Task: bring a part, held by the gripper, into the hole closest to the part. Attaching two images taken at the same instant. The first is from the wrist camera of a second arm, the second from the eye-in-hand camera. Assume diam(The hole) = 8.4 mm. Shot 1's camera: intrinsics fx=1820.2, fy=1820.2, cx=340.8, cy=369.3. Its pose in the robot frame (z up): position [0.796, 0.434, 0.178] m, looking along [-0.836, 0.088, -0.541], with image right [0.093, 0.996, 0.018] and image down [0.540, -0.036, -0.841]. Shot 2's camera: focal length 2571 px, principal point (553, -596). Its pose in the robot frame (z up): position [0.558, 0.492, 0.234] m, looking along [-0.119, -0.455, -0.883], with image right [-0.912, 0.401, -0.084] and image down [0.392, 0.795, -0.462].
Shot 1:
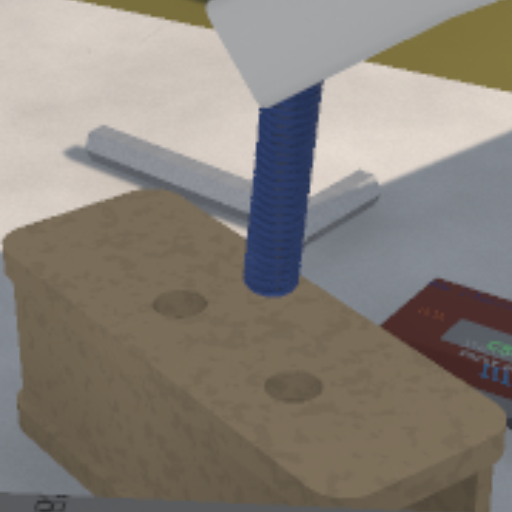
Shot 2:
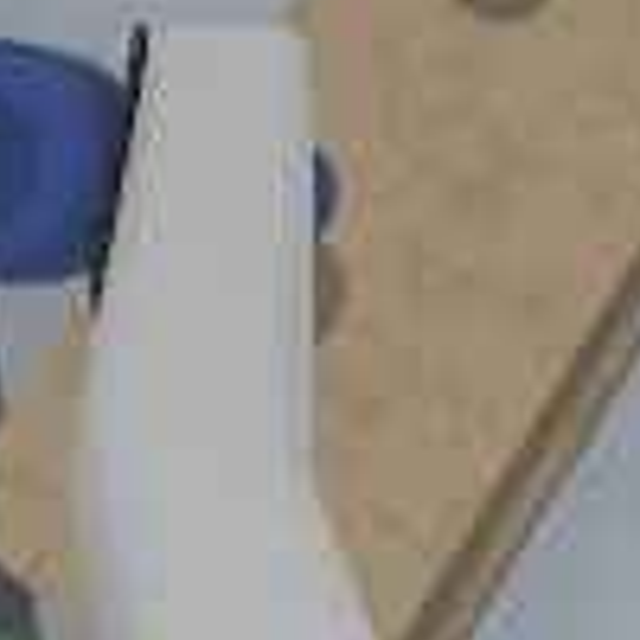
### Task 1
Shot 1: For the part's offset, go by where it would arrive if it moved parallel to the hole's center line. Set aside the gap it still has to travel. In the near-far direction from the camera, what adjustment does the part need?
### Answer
Move it nearer the camera.

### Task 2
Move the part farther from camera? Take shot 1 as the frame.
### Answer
No

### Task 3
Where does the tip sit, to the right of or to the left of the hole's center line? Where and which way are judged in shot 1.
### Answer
left

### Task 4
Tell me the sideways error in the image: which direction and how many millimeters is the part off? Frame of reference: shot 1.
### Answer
Left, 3 mm

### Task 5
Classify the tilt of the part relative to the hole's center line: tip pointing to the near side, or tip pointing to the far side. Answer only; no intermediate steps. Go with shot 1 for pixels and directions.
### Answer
far side

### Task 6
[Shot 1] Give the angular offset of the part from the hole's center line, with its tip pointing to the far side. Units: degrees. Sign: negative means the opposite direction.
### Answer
10.2

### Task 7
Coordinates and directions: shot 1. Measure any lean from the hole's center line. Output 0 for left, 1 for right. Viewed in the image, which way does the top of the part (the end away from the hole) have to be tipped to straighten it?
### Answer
0

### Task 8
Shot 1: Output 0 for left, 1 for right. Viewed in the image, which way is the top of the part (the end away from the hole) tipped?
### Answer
1
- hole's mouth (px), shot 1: (293, 386)
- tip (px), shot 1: (270, 280)
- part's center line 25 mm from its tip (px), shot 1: (286, 134)
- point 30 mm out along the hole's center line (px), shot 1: (294, 199)
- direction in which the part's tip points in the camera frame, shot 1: [-0.11, 0.73, 0.68]
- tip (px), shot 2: (286, 195)
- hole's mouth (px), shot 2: (291, 293)
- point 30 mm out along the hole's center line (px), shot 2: (210, 220)
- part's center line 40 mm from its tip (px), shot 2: (61, 168)
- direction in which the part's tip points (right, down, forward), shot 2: [0.22, 0.32, 0.92]
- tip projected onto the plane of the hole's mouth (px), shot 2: (322, 234)
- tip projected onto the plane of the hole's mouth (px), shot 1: (271, 373)

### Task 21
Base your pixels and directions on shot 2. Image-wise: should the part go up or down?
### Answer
Down

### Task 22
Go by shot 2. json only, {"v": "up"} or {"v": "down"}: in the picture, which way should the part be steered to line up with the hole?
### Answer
{"v": "down"}
